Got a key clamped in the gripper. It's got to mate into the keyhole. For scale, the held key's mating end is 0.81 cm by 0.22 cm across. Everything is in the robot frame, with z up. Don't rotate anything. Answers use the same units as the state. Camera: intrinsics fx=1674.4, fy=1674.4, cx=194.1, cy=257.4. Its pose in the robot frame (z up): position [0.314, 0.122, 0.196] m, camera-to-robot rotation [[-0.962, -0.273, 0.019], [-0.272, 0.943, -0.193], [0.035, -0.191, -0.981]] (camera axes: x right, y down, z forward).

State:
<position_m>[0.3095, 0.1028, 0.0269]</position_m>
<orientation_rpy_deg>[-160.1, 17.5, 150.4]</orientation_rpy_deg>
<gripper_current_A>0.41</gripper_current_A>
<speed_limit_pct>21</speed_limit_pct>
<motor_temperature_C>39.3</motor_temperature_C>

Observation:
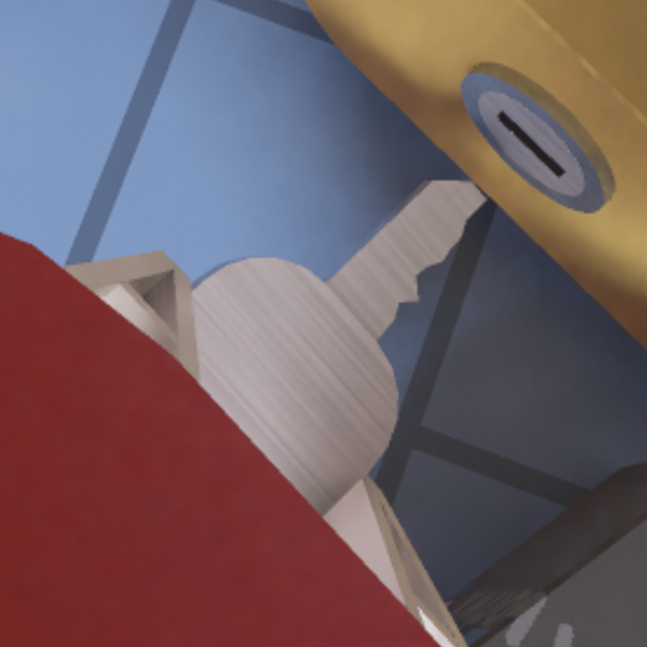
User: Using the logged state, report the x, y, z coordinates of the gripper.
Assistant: [0.3095, 0.1028, 0.0269]
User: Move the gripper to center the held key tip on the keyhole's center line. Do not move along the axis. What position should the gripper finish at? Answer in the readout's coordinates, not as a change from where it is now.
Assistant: [0.3089, 0.1031, 0.0281]
